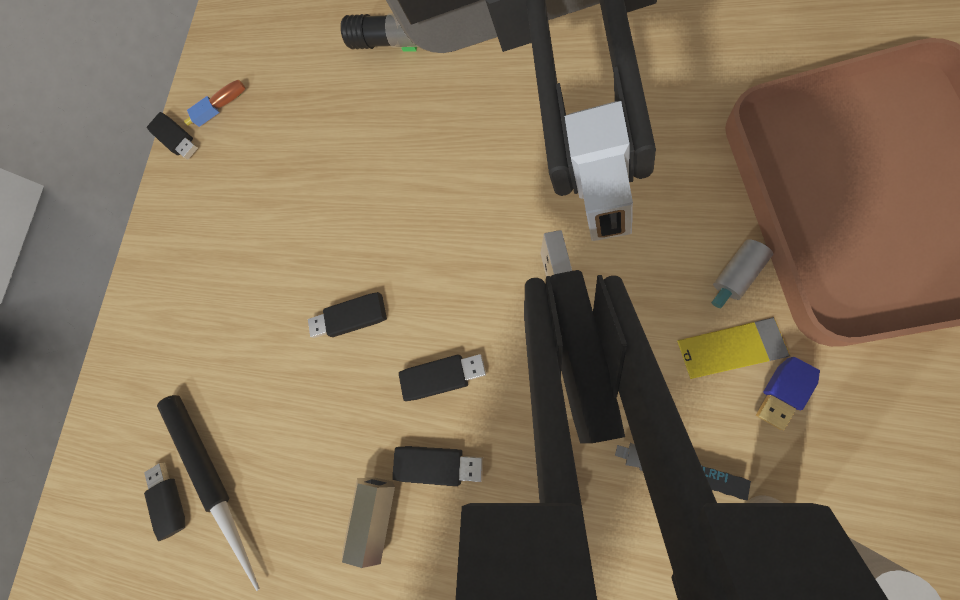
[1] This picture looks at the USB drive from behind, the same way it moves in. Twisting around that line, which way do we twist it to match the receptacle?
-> Counterclockwise.
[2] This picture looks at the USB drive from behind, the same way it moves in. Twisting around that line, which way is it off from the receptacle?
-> Clockwise.
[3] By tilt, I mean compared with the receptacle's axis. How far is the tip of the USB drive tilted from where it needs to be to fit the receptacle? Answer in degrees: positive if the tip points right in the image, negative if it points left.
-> -6.5°
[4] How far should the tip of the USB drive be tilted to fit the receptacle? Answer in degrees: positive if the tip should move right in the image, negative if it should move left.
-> +6.5°
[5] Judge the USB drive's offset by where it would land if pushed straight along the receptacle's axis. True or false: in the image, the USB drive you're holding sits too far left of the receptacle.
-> True
